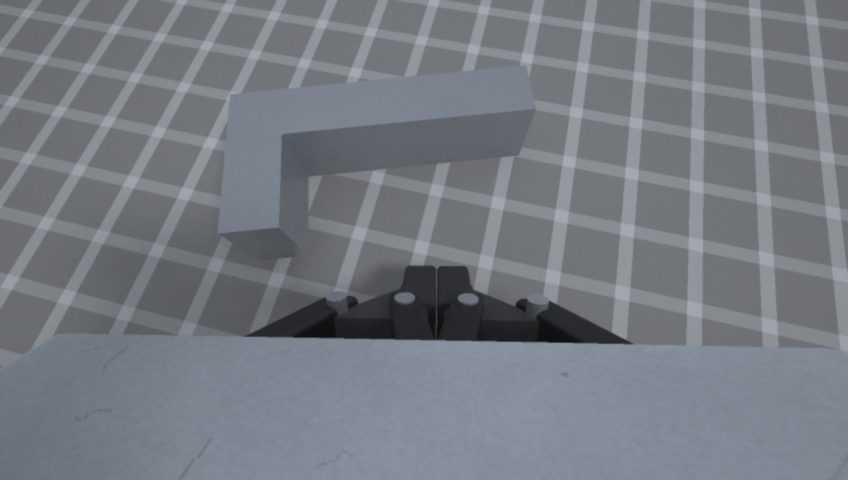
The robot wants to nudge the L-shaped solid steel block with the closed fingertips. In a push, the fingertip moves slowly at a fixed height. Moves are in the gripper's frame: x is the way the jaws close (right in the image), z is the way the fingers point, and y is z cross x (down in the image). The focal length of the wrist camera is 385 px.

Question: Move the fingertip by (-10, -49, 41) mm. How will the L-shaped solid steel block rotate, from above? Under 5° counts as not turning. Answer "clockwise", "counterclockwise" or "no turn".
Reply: counterclockwise

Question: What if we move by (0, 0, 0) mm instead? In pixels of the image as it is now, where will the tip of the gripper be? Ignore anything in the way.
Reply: (436, 307)

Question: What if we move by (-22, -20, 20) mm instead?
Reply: (368, 218)

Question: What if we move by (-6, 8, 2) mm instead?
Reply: (416, 328)

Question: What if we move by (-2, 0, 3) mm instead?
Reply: (430, 301)
